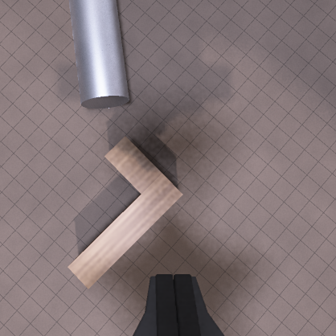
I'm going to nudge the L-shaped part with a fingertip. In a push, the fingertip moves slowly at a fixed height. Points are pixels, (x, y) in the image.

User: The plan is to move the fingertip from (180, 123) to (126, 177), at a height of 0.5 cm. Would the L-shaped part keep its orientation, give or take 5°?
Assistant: No
